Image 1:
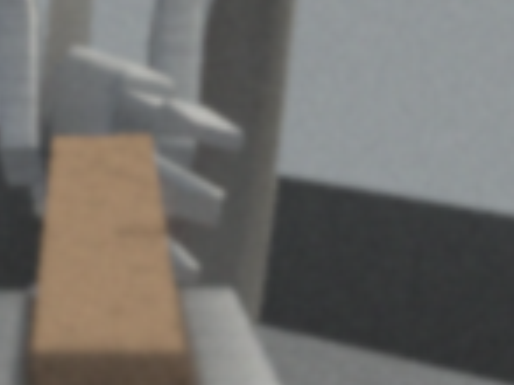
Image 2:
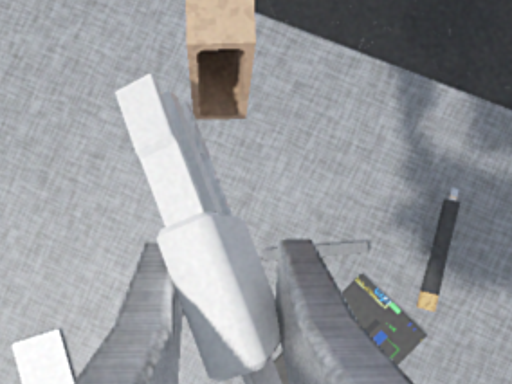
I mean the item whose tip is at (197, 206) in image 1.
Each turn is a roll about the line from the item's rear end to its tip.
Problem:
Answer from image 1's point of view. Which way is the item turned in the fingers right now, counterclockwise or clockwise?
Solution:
clockwise

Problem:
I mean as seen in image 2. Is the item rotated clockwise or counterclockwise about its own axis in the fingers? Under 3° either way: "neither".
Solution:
counterclockwise

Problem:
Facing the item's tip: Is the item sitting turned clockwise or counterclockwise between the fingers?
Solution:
clockwise
